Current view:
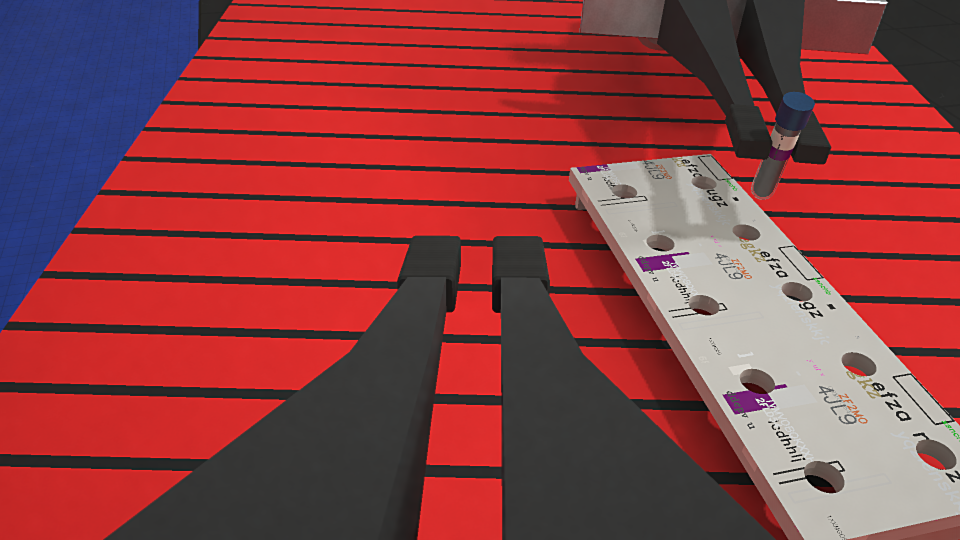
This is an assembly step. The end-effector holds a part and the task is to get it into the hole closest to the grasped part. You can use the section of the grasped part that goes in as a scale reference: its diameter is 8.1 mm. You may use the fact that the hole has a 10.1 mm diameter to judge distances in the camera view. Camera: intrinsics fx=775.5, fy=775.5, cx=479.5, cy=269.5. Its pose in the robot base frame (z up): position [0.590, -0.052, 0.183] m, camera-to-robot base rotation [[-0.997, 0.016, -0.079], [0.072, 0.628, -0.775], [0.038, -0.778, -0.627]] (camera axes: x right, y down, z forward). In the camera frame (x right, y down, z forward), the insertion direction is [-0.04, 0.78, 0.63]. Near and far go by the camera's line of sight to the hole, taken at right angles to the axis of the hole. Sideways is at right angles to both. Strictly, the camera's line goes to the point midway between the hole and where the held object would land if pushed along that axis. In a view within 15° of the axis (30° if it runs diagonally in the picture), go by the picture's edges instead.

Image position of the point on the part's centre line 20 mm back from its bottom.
(777, 152)
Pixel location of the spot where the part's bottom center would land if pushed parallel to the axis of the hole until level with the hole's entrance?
(747, 235)
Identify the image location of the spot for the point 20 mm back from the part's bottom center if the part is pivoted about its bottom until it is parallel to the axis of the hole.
(775, 146)
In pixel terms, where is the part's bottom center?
(759, 196)
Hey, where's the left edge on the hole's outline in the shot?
(732, 228)
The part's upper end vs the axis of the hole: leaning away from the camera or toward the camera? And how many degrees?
9.7 degrees toward
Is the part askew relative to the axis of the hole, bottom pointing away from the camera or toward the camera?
Away
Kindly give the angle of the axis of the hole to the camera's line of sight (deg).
57.0
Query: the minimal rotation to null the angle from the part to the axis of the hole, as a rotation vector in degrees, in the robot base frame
[10, -1, 0]
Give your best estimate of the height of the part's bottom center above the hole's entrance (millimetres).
17.2
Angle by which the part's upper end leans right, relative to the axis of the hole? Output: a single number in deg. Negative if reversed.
+3.5
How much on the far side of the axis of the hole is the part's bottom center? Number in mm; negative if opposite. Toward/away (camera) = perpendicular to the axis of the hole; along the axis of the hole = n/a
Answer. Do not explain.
-2.0
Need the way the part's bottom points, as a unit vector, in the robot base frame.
[-0.03, -0.18, -0.98]
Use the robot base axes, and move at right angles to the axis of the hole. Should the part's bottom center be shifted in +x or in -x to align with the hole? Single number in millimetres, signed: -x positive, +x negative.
+0.3
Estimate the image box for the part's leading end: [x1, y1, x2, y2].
[754, 192, 765, 199]
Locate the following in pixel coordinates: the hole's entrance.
(746, 232)
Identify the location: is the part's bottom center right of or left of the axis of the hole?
Right
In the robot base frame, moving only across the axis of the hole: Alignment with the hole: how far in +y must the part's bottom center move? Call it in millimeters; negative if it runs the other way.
-2.1
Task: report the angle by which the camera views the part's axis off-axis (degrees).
50.0
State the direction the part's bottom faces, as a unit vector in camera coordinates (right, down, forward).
[-0.02, 0.65, 0.76]
